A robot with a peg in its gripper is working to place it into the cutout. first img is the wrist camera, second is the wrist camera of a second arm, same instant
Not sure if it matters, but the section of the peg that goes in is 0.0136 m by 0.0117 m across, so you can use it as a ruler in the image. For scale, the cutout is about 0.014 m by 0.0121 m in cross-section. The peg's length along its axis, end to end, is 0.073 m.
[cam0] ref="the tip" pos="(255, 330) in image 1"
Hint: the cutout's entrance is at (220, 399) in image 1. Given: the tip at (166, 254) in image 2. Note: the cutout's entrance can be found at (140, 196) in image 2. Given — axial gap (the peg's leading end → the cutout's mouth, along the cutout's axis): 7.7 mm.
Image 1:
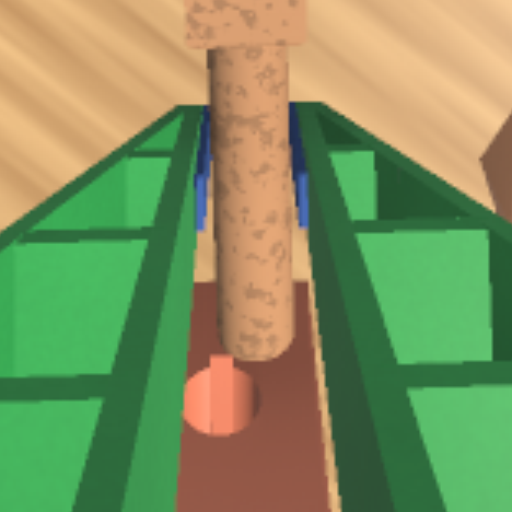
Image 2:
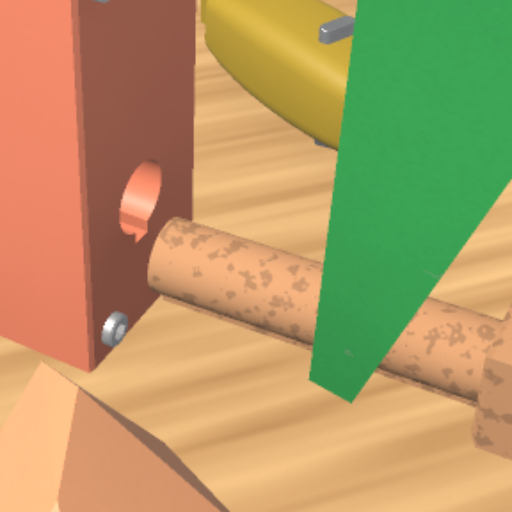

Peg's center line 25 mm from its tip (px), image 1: (251, 181)
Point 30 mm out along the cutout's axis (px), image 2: (320, 260)
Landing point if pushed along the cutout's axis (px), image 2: (122, 238)
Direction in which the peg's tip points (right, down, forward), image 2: [-0.90, -0.28, 0.34]
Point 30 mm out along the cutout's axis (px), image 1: (219, 215)
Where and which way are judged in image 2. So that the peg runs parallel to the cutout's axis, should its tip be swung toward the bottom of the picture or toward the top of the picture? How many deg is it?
2° up
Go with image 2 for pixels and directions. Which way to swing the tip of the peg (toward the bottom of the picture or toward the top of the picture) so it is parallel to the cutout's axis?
Up
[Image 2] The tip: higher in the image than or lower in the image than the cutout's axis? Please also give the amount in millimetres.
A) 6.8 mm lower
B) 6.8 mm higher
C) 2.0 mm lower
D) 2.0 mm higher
A
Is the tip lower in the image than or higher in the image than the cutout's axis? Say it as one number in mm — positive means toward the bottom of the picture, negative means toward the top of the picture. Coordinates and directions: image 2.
6.8
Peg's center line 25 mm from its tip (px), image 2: (321, 305)
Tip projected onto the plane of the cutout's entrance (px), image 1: (255, 374)
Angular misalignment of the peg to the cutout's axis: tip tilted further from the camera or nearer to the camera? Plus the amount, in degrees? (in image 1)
1° further
